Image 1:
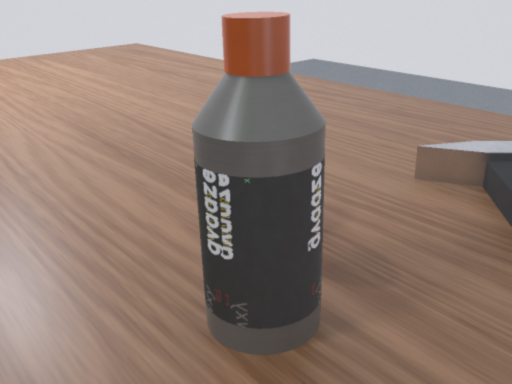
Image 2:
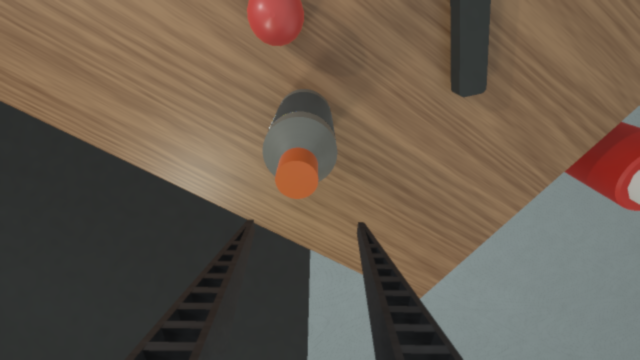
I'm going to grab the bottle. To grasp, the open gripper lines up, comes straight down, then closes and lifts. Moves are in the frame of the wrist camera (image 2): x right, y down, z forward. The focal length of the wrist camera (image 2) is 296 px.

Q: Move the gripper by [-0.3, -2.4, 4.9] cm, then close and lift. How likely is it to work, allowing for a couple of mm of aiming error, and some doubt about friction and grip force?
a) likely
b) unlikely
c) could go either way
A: c

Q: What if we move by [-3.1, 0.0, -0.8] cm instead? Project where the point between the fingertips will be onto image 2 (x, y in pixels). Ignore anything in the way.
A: [238, 229]

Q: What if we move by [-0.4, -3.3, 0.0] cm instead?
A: [297, 159]
